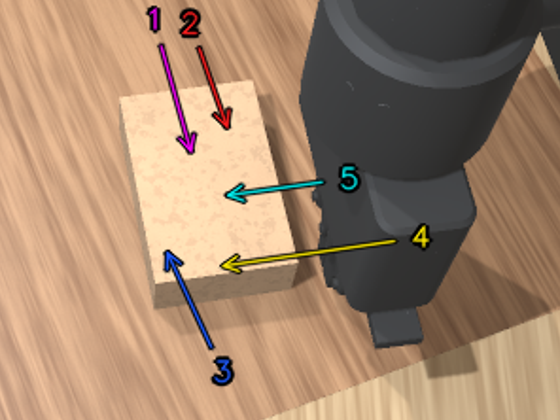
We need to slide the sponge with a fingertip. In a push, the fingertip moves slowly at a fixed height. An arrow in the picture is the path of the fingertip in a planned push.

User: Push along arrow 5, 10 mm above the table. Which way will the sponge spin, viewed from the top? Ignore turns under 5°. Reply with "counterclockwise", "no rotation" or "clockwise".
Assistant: no rotation

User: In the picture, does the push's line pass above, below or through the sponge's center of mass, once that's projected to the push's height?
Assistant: Through it

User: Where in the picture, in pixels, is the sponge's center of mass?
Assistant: [204, 192]

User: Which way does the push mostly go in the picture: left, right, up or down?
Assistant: left

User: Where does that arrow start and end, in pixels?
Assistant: From [322, 182] to [228, 195]
